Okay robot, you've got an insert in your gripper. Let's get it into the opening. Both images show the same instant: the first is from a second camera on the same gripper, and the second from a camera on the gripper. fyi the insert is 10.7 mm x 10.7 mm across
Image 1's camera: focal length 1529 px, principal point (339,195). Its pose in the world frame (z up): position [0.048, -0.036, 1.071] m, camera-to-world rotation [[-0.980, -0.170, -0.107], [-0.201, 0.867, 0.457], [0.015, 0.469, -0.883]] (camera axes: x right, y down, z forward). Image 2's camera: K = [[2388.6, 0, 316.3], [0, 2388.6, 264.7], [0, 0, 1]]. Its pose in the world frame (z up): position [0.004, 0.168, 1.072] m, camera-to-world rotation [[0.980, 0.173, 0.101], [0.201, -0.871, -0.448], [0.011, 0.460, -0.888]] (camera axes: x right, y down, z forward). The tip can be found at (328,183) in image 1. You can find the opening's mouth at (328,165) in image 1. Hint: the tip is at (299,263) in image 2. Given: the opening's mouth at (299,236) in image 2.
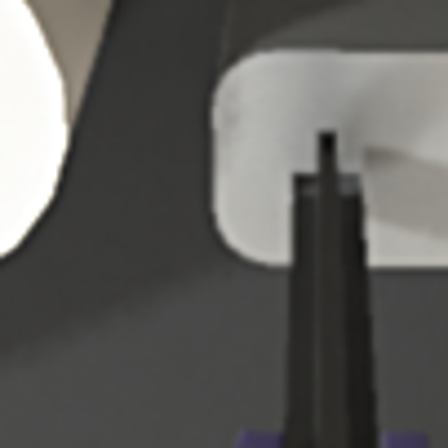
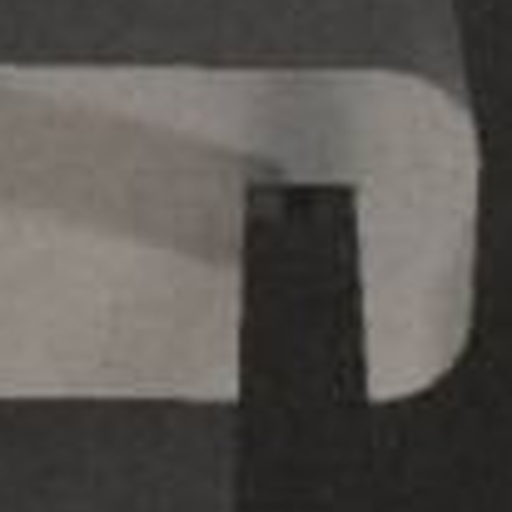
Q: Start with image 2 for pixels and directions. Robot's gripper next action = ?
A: It's lined up and straight, so slide it straight in.
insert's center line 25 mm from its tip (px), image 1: (329,269)
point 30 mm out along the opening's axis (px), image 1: (330,266)
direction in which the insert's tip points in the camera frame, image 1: [-0.01, -0.46, 0.89]
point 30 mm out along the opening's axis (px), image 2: (300,392)
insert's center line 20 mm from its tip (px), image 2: (301,369)
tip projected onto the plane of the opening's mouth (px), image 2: (299,235)
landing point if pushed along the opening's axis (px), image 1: (327,165)
